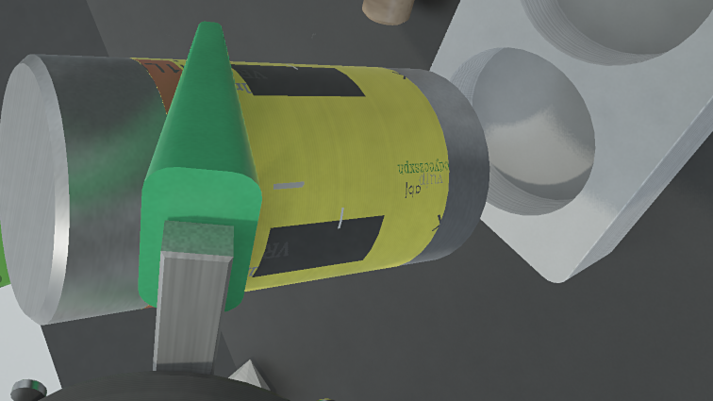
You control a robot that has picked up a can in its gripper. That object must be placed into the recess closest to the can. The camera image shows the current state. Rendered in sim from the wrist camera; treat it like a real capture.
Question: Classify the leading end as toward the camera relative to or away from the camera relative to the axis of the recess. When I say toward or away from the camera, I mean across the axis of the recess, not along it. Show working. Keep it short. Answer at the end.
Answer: Leading end at (415, 164), recess at (509, 132)
Gap along the axis ≈ 50.4 mm
Pushed straight in, it lands at (516, 125)
Its miss has a component of 9.2 px toward the camera
Scale that way ≈ 2.45 px/mm
Offset = 9.2 / 2.45 = 3.8 mm
Answer: toward

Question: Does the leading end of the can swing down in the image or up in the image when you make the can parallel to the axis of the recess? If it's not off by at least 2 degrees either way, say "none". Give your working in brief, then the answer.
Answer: Leading end at (415, 164)
50 mm back along its center line: (278, 172)
If it were straight, that would be at (285, 213)
The difference has a component of 40.8 px up in the image
At about 3.8 px/mm, that's 40.8 / 3.8 = 10.7 mm
Its rear end leans asin(10.7 / 50) = 12° that way, so its leading end points down in the image
Answer: up

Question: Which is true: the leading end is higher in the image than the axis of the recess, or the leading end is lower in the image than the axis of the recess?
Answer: higher
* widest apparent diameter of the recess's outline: 176 px
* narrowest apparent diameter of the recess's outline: 145 px
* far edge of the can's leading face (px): (359, 185)
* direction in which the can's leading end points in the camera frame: [0.86, -0.02, 0.51]
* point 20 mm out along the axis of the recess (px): (472, 147)
